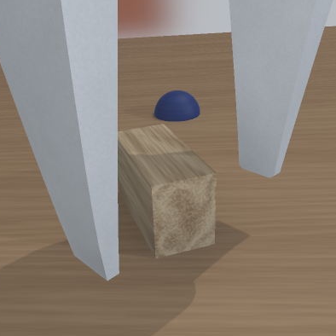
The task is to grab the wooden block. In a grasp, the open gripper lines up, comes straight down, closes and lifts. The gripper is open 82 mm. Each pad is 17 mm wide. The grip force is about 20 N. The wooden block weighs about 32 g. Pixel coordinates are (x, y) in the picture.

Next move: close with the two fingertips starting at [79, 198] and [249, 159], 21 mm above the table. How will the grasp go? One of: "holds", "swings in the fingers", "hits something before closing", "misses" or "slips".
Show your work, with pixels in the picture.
Way in: clear.
The fingers overlap it by 13 mm from their tips.
Width at the pads: 26 mm
Once gripped, the pads press on it head-on.
Weight: about 32 g
Center of mass: [159, 183], 4 mm horizontally from the middle of where it's gripped
The pads can hold that.
Answer: holds
